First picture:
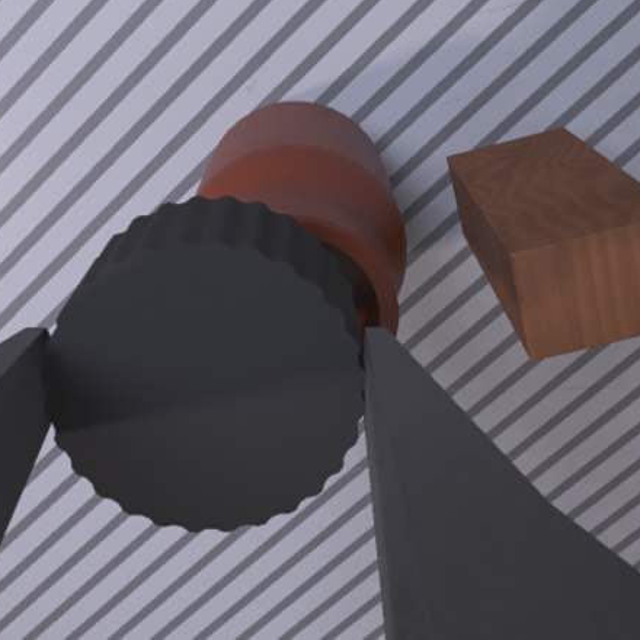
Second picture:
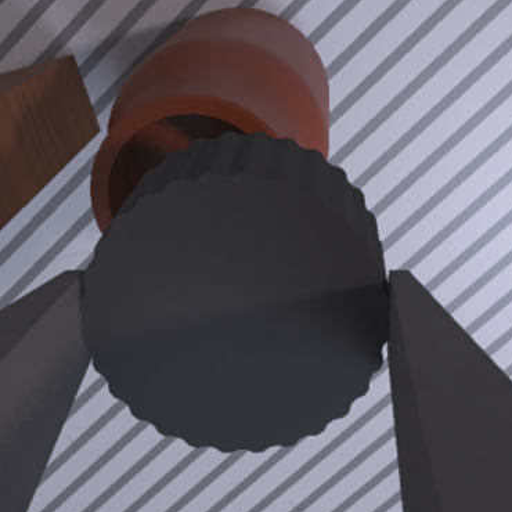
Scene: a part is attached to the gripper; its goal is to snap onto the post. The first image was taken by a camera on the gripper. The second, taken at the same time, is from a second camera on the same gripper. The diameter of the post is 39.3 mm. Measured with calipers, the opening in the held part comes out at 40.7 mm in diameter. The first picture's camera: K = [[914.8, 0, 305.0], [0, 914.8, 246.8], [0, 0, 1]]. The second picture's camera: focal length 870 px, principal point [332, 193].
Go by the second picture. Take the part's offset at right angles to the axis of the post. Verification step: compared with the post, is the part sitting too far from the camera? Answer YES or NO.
YES
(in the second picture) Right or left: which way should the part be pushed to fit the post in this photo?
It should be pushed to the left.
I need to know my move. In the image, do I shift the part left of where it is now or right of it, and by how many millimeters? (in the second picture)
Left of it, 12.7 mm
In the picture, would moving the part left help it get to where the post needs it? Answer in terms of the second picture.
Yes
